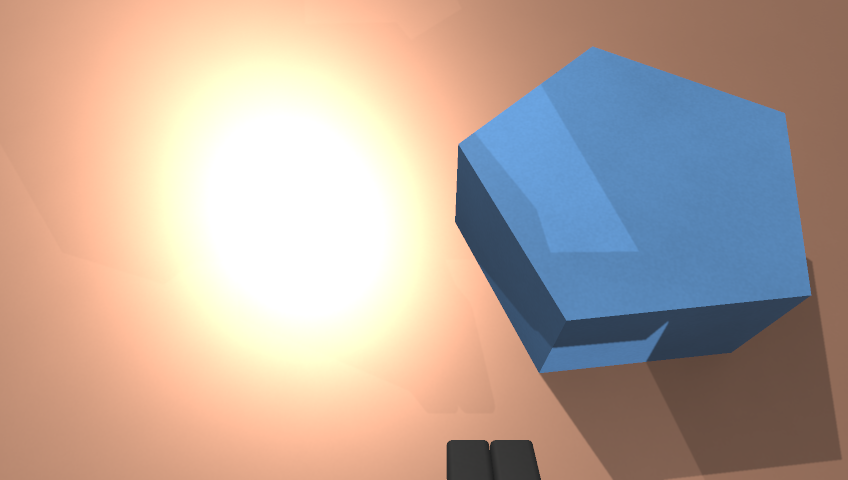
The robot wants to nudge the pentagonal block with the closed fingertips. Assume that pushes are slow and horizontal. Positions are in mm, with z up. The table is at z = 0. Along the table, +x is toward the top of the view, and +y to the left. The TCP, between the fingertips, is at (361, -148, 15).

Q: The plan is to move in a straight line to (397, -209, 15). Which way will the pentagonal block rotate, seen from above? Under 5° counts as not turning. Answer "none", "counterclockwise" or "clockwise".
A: counterclockwise
